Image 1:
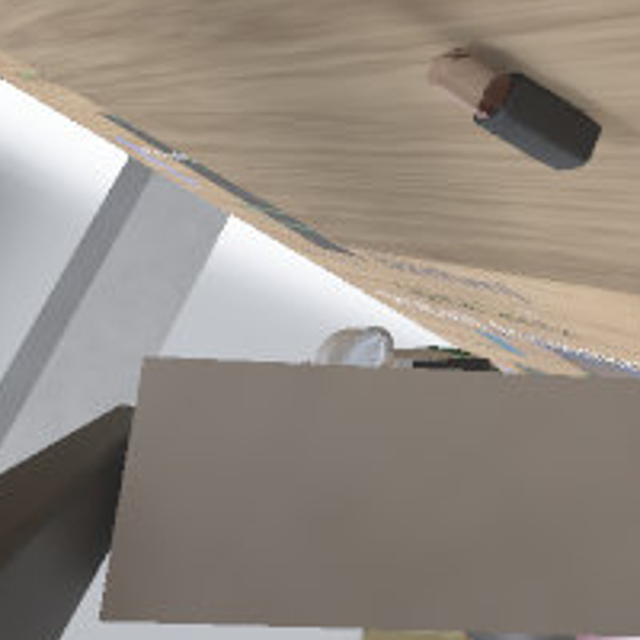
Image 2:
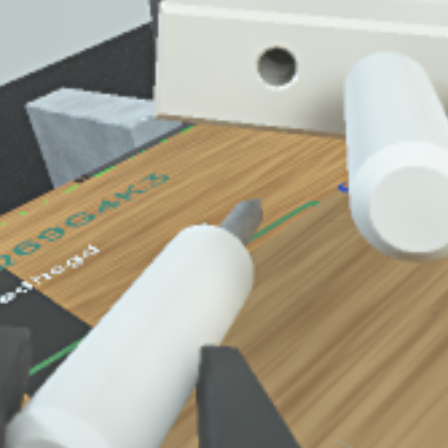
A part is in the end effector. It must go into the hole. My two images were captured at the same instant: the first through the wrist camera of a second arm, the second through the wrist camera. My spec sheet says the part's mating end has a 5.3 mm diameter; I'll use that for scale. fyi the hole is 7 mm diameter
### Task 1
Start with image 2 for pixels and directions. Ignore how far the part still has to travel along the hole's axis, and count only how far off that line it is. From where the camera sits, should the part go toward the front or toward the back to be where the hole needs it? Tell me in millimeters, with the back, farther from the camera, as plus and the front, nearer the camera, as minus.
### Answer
-24 mm
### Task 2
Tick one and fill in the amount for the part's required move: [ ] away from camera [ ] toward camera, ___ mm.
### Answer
Toward camera, 24 mm
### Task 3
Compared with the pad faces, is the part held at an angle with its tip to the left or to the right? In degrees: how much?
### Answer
right, 20°
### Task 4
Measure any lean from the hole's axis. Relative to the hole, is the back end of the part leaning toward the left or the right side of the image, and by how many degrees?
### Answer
Toward the left side, 9 degrees
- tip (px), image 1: [383, 333]
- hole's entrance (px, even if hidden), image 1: [378, 525]
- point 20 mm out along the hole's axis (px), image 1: [380, 530]
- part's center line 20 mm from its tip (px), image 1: [363, 358]
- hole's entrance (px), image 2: [276, 68]
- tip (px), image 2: [259, 200]
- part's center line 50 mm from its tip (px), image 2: [165, 328]
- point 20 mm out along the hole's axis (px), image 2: [269, 95]
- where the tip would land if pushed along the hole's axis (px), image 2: [260, 196]
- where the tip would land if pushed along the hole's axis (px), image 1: [383, 330]
